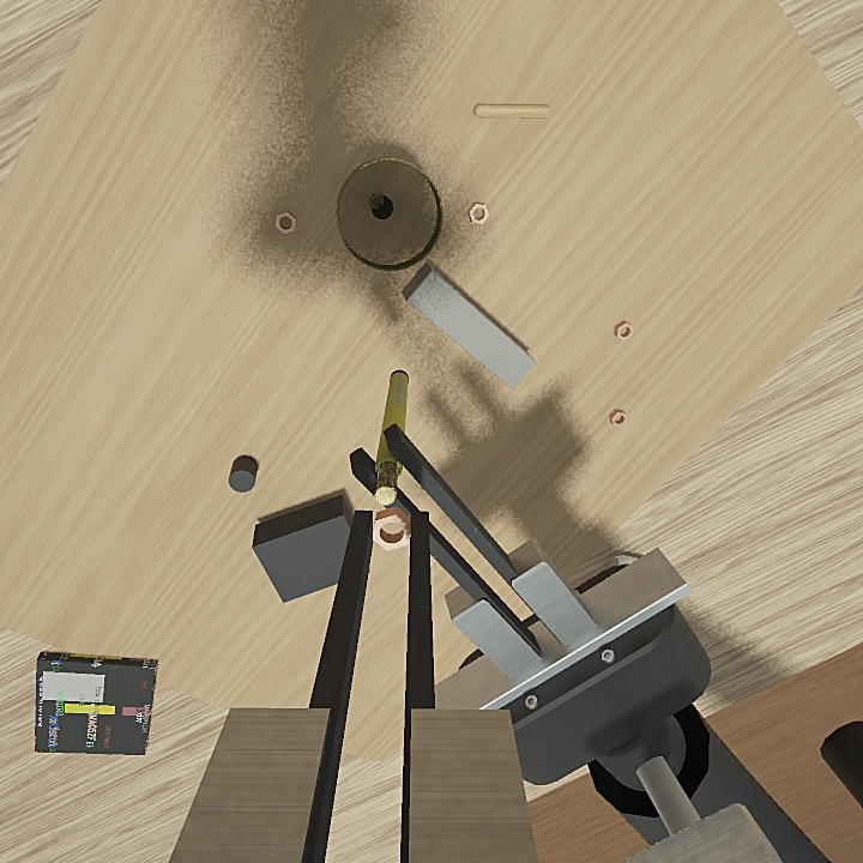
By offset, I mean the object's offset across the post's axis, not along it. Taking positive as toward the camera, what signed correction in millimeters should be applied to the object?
+7.9 mm
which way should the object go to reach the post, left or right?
left
